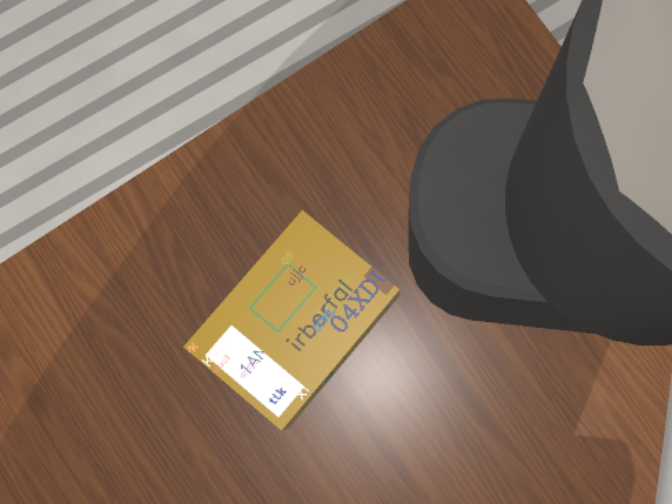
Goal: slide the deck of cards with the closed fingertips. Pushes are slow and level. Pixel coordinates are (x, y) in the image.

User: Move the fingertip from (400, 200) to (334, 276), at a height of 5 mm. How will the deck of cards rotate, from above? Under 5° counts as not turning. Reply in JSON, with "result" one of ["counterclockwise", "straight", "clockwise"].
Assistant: {"result": "straight"}
